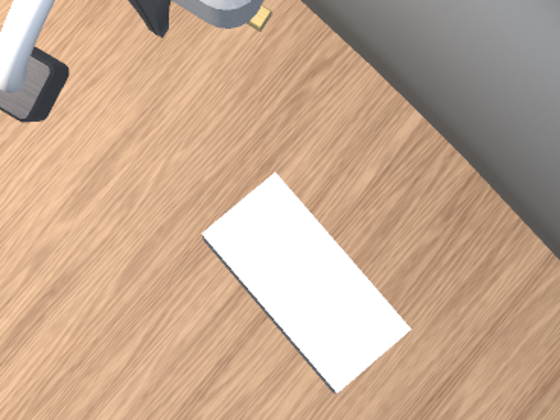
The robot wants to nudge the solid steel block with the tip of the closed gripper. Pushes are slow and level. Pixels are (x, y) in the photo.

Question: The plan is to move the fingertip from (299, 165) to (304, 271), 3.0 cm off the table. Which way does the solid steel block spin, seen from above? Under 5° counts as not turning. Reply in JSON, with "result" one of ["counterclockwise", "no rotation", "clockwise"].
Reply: {"result": "counterclockwise"}
